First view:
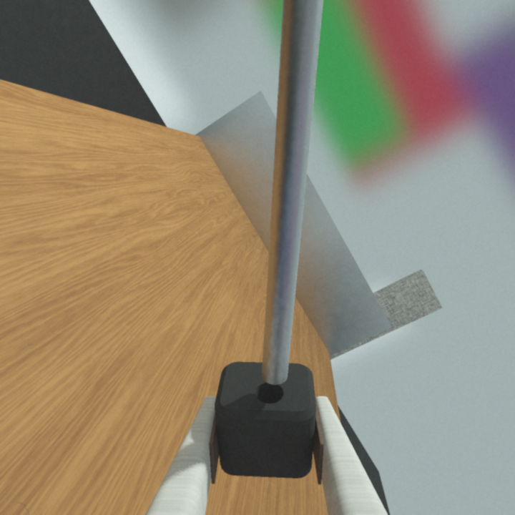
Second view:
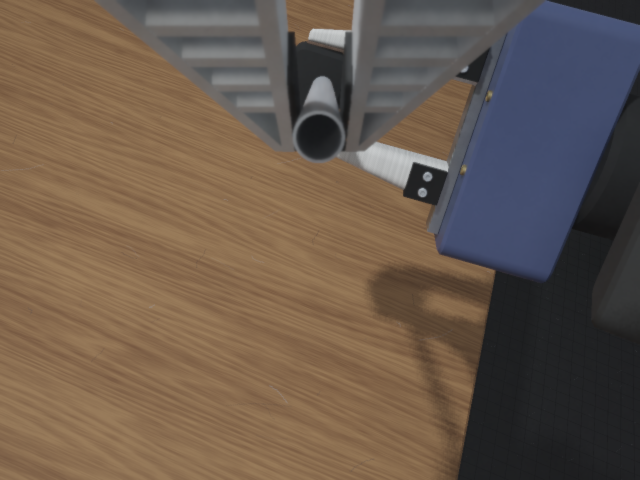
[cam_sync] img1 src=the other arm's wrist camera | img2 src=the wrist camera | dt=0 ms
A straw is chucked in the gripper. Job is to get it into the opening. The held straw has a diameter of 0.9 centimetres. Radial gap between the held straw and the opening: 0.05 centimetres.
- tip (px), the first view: [274, 375]
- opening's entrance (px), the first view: [269, 392]
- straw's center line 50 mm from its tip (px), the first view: [284, 242]
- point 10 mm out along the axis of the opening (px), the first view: [269, 371]
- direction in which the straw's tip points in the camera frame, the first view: [-0.04, 0.91, 0.42]
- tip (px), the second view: [322, 87]
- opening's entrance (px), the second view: [322, 89]
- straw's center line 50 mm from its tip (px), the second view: [321, 94]
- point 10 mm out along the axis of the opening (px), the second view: [322, 92]
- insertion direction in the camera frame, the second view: [0.00, -0.36, 0.93]
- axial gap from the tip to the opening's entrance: 7.6 mm
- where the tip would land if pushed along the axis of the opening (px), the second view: [322, 85]
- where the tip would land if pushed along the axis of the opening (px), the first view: [274, 391]
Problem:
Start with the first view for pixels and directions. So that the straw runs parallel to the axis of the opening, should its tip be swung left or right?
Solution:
right
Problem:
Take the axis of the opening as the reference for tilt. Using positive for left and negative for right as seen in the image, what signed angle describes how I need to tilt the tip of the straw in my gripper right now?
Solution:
-3°
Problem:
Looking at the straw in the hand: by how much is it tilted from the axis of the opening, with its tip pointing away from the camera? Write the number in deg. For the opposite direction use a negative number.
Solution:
-1
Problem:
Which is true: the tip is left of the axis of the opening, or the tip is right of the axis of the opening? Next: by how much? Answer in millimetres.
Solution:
right, 1.7 mm
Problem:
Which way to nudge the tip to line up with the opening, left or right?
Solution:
left
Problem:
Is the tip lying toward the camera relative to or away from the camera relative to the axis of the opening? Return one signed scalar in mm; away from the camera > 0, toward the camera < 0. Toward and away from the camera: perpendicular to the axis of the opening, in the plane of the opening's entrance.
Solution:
+0.5
